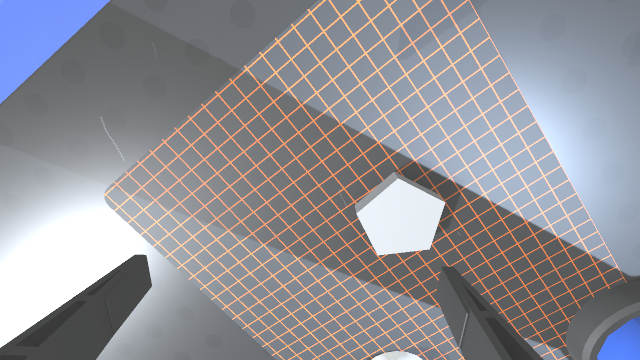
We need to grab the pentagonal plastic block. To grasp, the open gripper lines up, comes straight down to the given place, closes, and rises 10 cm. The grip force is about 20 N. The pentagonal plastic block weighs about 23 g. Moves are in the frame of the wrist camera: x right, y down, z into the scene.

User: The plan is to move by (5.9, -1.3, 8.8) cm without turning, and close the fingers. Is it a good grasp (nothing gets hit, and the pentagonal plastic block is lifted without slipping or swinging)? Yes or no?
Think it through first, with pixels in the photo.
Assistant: Open fingertips: (312, 212) and (479, 218)
Their height above the table: 0.6 cm
Way in: clear.
The fingers overlap it by 0.6 cm from their tips.
Width at the pads: 5.2 cm
Once gripped, the pads press on it head-on.
Weight: about 23 g
Center of mass: (399, 216), 0.1 cm horizontally from the middle of where it's gripped
The pads can hold that.
Answer: Yes
